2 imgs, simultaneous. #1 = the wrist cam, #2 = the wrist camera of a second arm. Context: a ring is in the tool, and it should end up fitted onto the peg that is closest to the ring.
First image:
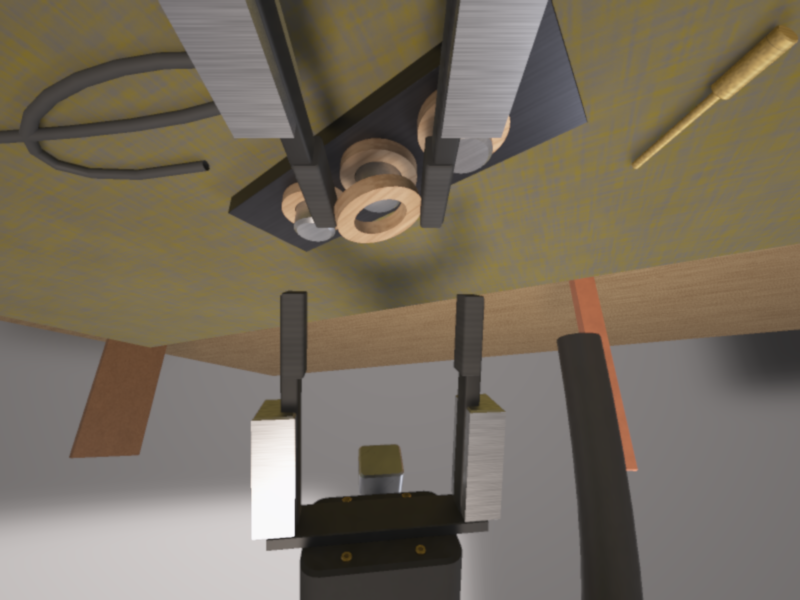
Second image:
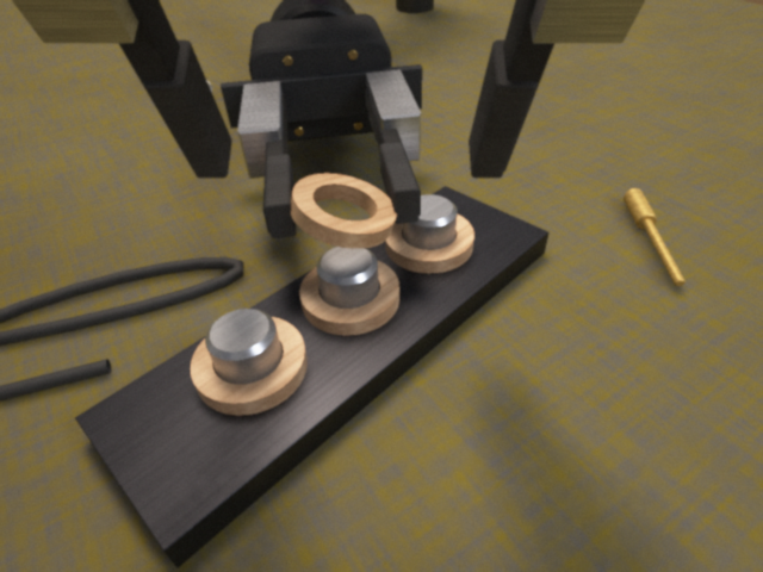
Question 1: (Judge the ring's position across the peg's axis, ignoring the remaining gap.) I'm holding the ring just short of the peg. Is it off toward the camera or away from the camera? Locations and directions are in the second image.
It's off away from the camera.
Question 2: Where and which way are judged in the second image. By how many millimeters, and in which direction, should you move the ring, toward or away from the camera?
12.3 mm toward the camera
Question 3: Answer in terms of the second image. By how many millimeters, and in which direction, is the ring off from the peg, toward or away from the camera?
12.3 mm away from the camera
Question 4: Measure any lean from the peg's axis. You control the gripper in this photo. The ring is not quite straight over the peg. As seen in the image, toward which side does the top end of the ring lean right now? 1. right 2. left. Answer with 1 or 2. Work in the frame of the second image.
1
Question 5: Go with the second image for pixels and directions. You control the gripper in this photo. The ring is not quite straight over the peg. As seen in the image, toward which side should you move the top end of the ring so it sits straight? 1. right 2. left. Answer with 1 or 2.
2
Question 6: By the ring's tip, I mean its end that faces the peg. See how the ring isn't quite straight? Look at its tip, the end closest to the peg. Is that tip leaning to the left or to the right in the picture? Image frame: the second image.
Left
